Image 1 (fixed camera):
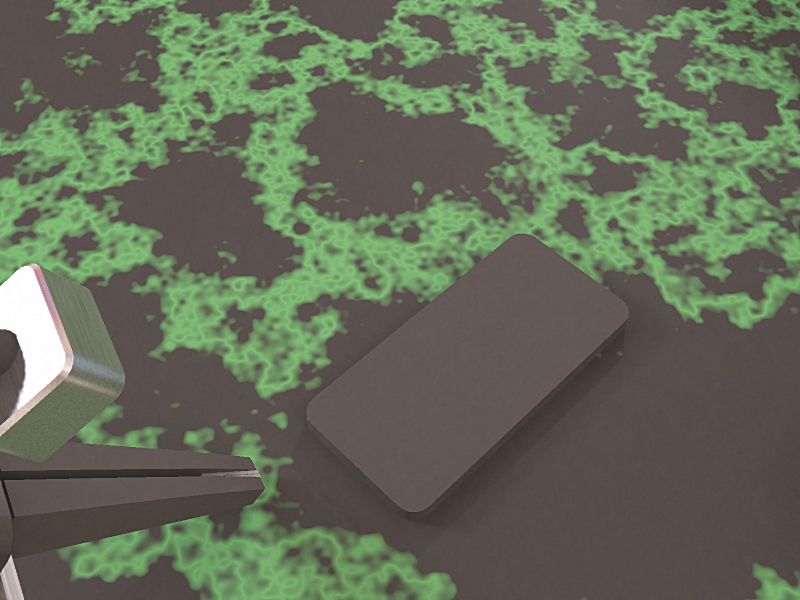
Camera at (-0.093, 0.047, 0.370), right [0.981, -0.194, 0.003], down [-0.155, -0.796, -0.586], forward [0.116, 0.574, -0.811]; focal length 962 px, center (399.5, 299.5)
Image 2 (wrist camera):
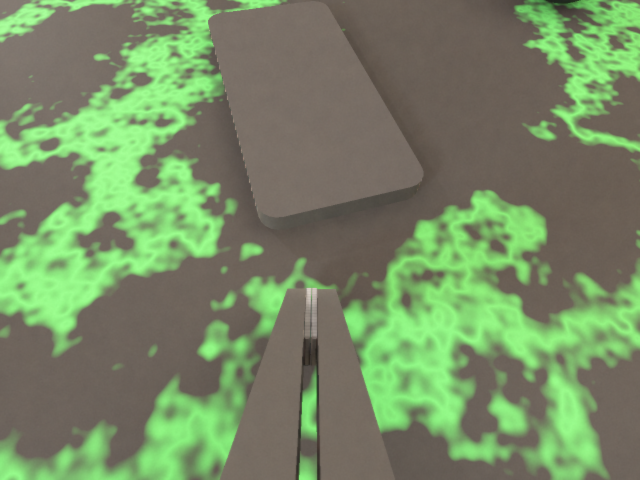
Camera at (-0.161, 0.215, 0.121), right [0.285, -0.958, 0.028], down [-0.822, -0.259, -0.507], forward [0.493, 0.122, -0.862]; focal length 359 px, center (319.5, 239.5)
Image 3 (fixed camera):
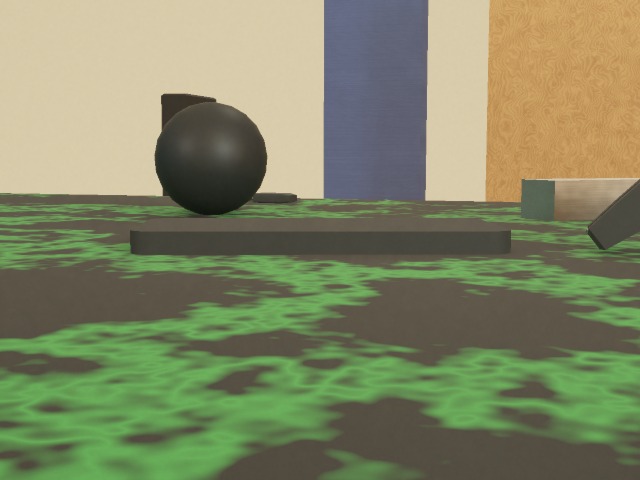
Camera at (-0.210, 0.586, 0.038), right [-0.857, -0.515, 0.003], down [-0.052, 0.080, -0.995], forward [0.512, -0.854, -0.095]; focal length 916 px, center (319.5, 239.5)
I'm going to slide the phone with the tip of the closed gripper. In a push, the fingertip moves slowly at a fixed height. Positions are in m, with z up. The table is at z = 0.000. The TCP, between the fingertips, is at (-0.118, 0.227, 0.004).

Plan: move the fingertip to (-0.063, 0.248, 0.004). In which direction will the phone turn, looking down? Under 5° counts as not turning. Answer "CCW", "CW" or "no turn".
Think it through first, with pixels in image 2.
The push goes from (311, 299) to (303, 169).
In image 2, it goes mostly up.
The center of mass is at (299, 92).
The push's line passes through the center of mass.
Pushing up, through the center of mass, slides it with almost no turn.
Answer: no turn

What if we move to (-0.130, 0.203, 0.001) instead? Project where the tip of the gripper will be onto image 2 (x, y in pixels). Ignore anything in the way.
(370, 356)

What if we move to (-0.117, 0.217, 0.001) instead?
(338, 309)

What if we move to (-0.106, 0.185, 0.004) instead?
(439, 303)

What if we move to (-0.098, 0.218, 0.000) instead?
(348, 263)
